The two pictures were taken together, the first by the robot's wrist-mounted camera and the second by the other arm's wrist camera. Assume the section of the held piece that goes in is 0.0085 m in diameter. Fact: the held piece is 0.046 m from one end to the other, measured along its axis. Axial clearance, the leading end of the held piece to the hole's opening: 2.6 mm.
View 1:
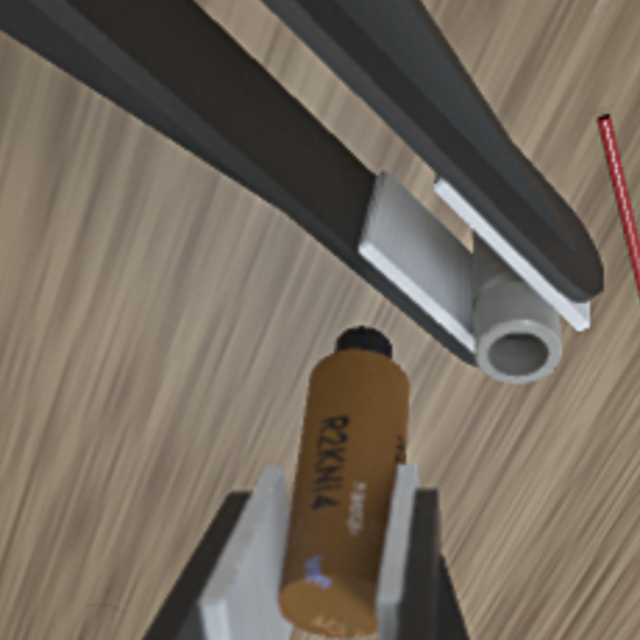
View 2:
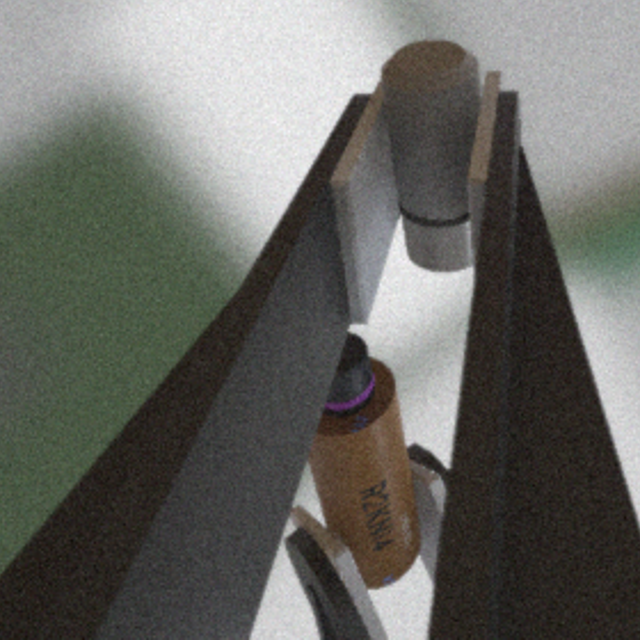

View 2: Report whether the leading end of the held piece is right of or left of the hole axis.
Left

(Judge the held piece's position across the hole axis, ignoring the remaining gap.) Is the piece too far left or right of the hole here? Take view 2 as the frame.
left

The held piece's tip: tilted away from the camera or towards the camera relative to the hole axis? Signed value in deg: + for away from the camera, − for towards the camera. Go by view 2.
+1.3

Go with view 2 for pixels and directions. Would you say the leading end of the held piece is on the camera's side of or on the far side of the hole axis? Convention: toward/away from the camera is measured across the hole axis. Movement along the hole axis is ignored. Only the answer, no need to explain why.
Camera's side
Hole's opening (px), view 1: (518, 354)
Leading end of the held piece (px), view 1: (364, 346)
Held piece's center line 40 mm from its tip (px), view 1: (341, 566)
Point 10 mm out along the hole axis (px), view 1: (520, 401)
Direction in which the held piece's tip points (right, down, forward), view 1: [-0.02, -0.79, 0.61]
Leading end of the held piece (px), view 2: (337, 352)
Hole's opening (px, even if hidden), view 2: (449, 245)
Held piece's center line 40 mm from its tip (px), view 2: (373, 524)
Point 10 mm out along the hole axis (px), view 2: (454, 290)
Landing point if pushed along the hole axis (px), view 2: (334, 339)
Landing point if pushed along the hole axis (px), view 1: (364, 334)

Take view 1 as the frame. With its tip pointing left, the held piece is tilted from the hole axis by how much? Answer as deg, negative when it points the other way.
-0.8

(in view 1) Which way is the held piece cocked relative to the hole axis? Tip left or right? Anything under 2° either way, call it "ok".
ok
